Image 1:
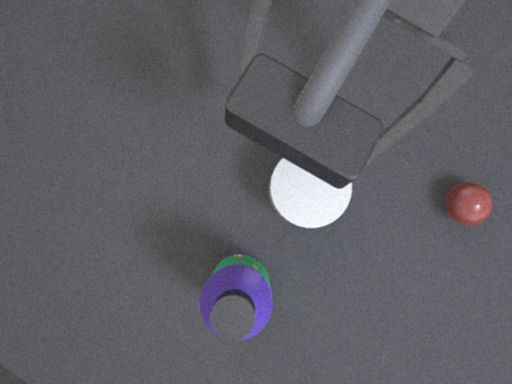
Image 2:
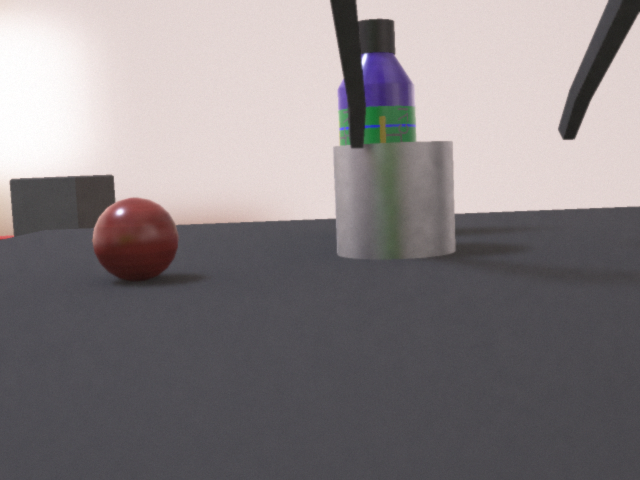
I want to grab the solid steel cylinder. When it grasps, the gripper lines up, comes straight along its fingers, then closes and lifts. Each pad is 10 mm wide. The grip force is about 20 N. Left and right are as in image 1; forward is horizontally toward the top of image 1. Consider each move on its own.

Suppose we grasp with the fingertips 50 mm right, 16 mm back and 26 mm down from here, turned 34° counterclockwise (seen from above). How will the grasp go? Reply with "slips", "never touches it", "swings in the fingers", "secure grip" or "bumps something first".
bumps something first

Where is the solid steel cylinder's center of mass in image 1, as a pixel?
(307, 188)

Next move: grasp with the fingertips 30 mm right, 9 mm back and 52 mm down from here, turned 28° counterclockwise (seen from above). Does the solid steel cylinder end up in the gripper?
No
